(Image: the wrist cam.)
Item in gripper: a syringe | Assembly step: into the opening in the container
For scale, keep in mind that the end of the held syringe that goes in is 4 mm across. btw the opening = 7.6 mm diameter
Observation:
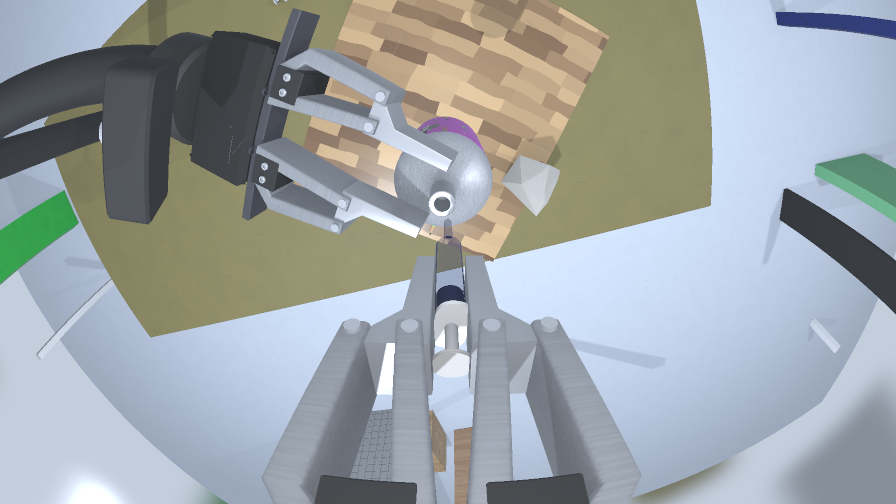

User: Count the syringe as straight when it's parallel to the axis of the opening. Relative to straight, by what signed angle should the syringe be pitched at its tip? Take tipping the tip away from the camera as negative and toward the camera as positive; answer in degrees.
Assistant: -8.4°
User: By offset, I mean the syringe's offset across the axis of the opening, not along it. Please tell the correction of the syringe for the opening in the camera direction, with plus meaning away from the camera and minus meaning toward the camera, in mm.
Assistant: -8.0 mm
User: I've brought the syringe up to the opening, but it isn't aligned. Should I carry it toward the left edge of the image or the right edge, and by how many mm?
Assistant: The left edge, 2.7 mm
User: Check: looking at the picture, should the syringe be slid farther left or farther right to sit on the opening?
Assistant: Farther left
